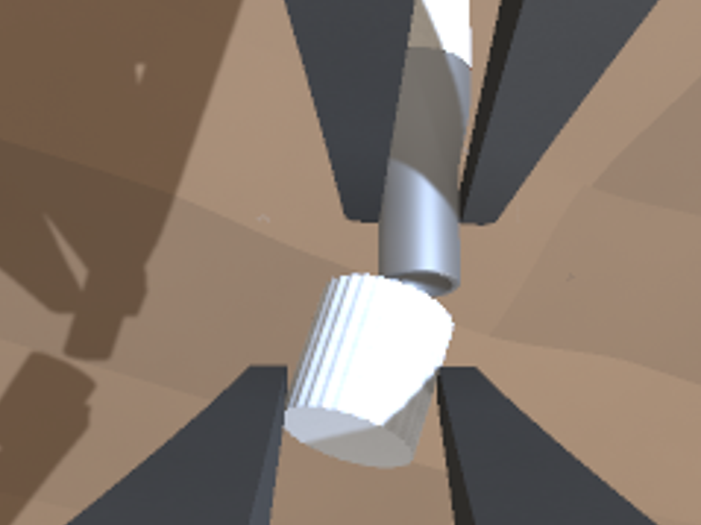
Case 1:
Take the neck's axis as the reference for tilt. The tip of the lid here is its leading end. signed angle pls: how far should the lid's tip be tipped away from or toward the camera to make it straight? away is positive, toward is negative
-7°
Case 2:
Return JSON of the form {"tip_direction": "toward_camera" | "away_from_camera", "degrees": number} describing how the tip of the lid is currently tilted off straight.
{"tip_direction": "away_from_camera", "degrees": 7}
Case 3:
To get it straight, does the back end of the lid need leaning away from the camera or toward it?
Away from the camera
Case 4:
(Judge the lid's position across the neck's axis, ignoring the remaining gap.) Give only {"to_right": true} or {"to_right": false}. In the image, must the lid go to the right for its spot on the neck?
{"to_right": true}
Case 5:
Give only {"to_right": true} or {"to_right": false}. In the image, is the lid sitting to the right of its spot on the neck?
{"to_right": false}
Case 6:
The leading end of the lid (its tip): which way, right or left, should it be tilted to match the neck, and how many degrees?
Left, 16°
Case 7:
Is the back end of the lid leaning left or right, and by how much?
Left, 16°
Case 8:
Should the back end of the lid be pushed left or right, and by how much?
Right, 16°
